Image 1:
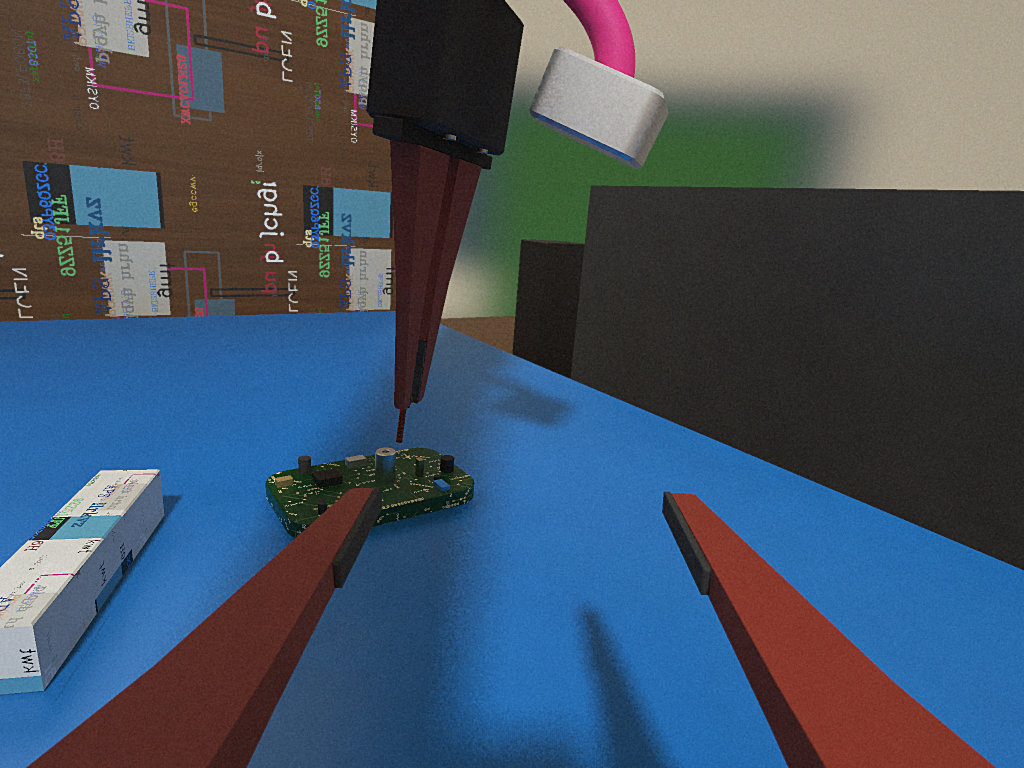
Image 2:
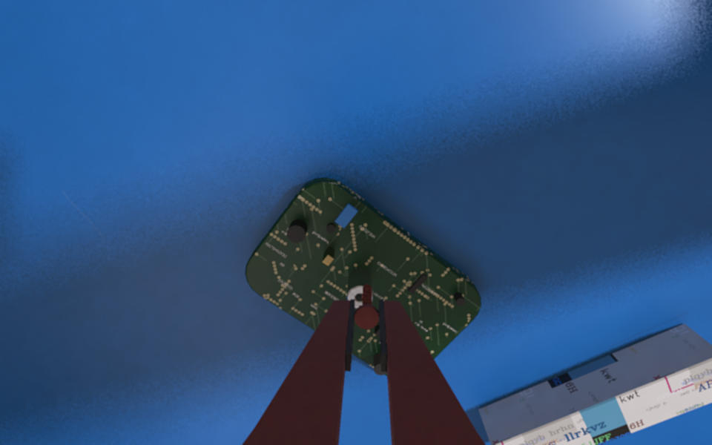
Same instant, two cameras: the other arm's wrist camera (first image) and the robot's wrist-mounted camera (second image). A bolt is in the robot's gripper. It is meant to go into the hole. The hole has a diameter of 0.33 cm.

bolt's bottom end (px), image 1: [399, 441]
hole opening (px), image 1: [385, 451]
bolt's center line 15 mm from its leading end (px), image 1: [403, 410]
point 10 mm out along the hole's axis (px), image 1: [386, 430]
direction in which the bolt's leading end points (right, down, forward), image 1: [-0.17, 0.95, 0.27]
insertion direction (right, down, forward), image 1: [-0.07, 0.96, 0.27]
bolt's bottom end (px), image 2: [367, 288]
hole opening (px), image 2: [359, 298]
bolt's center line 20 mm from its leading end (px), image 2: [366, 316]
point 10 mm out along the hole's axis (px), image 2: [360, 313]
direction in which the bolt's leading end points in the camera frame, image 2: [0.02, -0.26, 0.96]
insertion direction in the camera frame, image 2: [-0.01, -0.35, 0.94]
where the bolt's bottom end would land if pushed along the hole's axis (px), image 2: [366, 278]
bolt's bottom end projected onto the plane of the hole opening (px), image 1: [398, 456]
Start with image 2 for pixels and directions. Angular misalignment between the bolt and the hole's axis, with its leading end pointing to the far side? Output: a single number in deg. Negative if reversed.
5
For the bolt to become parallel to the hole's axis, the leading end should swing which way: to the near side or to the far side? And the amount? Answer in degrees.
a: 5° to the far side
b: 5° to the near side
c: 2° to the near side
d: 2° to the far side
b
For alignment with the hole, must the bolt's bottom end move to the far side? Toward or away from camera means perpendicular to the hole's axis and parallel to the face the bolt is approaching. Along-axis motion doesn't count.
yes
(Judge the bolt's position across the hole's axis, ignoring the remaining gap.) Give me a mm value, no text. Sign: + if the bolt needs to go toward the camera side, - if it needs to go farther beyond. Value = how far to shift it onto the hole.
-8
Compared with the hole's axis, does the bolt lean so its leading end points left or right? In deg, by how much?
right, 1°
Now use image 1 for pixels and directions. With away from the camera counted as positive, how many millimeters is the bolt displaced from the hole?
-6 mm
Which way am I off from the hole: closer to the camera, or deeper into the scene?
Closer to the camera.
